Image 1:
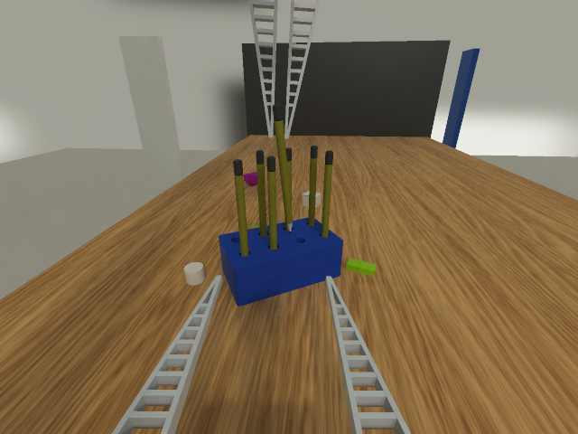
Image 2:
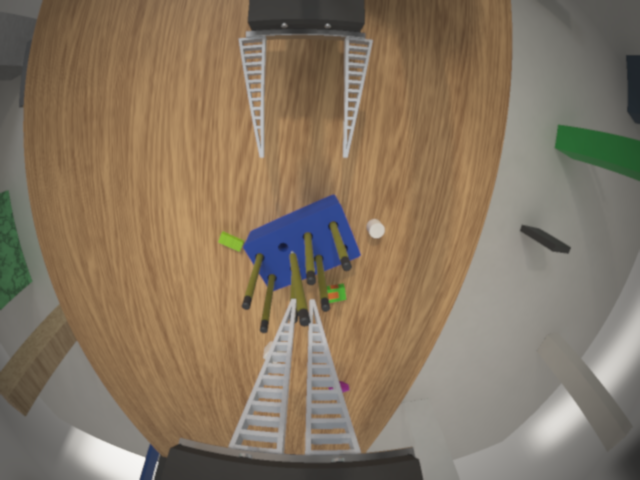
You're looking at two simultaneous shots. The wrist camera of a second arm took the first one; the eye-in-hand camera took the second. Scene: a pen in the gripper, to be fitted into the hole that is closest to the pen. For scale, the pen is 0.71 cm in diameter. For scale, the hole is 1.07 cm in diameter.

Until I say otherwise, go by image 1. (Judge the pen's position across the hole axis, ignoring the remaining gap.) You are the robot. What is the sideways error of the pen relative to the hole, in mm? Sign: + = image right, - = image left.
-9.4 mm
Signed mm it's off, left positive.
9.4 mm
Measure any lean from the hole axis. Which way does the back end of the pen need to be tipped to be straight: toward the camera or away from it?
The back end needs to be tipped away from the camera.
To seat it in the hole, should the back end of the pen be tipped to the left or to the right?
right
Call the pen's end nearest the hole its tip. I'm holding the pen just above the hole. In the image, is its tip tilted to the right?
Yes
